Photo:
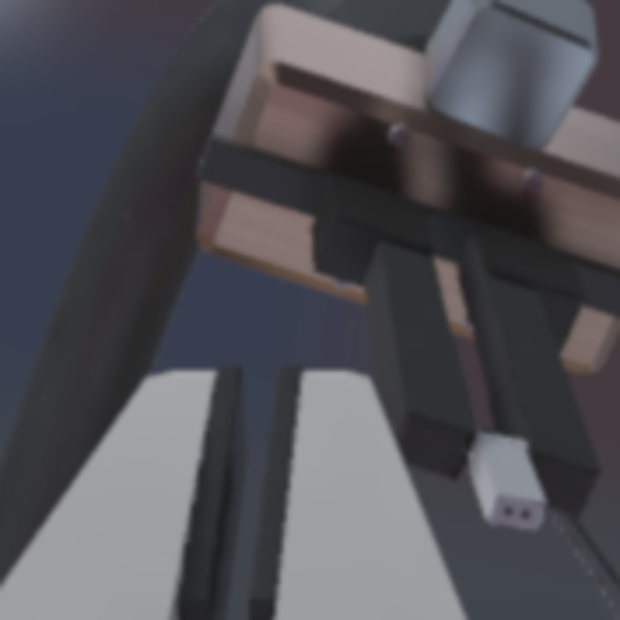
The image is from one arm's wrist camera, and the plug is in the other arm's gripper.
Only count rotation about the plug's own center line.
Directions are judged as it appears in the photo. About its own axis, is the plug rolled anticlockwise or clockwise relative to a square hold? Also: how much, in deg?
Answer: 6° anticlockwise
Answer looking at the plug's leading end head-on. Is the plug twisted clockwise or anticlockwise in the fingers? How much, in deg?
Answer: 6° anticlockwise
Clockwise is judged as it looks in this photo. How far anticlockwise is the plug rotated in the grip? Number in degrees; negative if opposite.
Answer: 6
